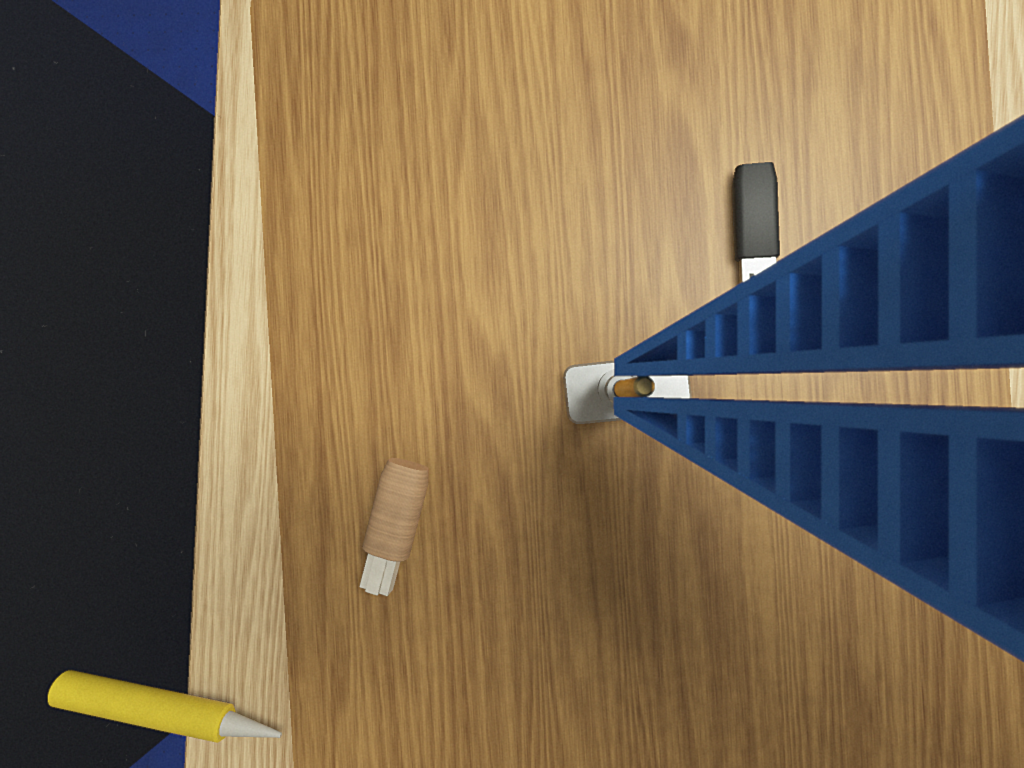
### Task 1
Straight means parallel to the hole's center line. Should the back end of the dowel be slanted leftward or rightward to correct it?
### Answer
It should be slanted leftward.
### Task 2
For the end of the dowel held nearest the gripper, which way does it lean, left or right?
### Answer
right
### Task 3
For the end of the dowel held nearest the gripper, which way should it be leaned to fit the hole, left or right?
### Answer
left
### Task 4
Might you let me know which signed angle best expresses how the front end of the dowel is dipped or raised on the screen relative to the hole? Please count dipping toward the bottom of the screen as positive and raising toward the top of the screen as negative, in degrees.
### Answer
+2°
